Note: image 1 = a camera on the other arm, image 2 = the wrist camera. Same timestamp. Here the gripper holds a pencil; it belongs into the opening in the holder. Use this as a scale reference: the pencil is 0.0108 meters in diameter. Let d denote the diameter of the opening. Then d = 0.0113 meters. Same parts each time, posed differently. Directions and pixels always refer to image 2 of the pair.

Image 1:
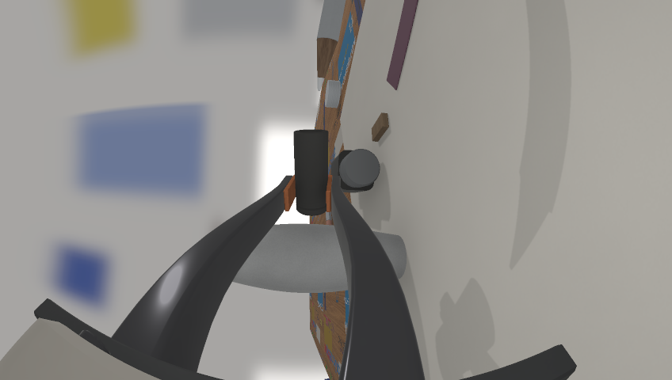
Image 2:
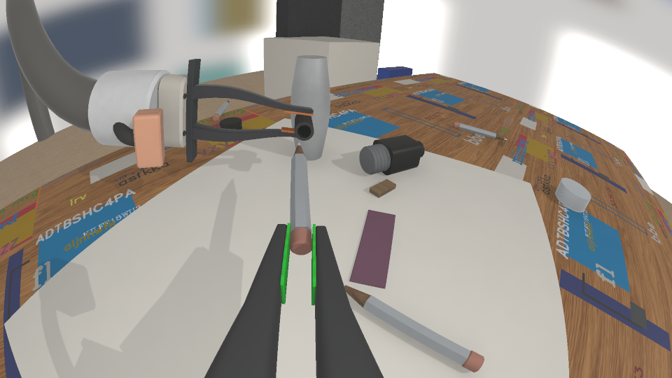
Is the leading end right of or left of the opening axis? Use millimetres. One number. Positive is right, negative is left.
-4.5

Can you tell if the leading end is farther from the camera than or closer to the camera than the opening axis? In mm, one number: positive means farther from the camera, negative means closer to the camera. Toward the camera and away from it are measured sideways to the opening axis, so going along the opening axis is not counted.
3.1
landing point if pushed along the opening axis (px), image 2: (298, 135)
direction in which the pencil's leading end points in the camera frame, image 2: [-0.12, -0.62, 0.78]

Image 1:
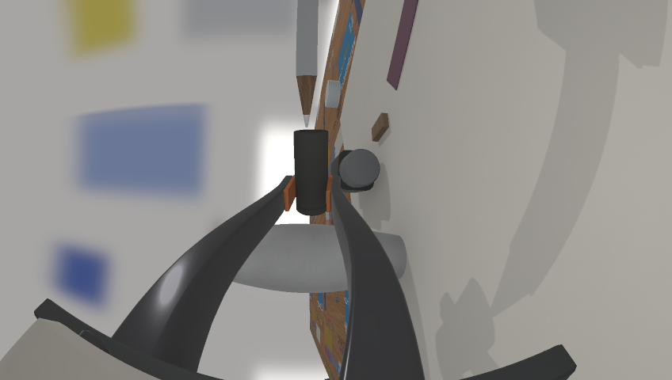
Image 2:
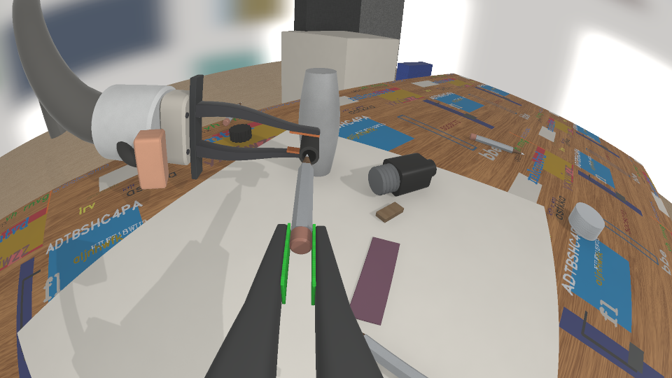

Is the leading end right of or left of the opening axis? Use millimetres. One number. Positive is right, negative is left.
-1.6

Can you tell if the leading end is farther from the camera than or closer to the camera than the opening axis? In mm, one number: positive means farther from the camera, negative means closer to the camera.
-1.9
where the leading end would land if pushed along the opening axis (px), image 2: (307, 153)
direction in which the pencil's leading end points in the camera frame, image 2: [-0.06, -0.53, 0.85]

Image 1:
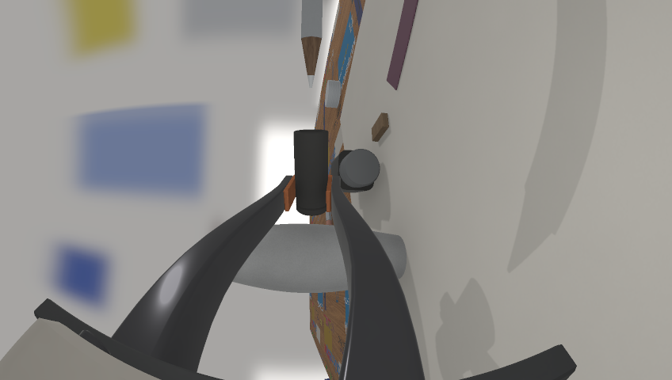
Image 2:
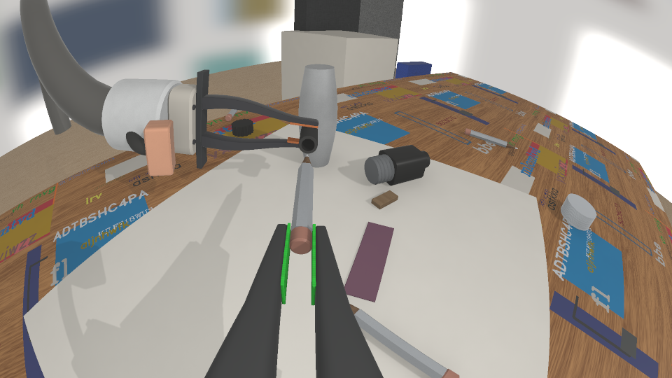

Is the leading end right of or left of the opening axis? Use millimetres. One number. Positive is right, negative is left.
0.0

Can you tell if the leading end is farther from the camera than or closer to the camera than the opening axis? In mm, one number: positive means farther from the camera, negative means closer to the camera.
0.0
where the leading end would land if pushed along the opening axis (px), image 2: (308, 145)
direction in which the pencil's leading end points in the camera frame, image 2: [-0.06, -0.53, 0.85]
